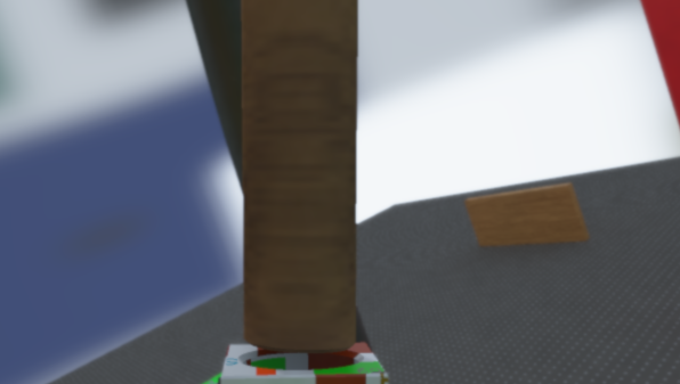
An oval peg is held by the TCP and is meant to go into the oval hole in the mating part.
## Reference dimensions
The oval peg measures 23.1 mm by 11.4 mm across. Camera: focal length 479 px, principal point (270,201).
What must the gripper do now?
Swing the oval peg's rear end 2° further from the camera, pivoting on its tip. Turn it 9° anticlockwise, as seen from its rear end. Shift the oval peg 2.5 mm nearer to the camera. Then push it straight in.

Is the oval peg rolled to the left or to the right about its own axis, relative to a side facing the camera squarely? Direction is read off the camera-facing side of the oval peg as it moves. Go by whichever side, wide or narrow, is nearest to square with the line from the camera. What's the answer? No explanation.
left

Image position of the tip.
(298,344)

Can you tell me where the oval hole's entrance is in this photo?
(300,357)

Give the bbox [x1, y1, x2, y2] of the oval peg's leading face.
[248, 336, 349, 353]

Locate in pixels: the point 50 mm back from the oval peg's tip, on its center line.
(298,99)

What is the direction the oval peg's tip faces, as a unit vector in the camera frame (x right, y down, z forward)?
[0.00, 1.00, 0.06]

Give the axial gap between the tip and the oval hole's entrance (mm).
1.9 mm

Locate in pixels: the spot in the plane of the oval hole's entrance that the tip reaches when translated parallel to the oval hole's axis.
(298,353)

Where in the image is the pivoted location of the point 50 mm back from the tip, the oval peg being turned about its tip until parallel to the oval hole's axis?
(296,100)

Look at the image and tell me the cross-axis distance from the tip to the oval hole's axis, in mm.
2.6 mm
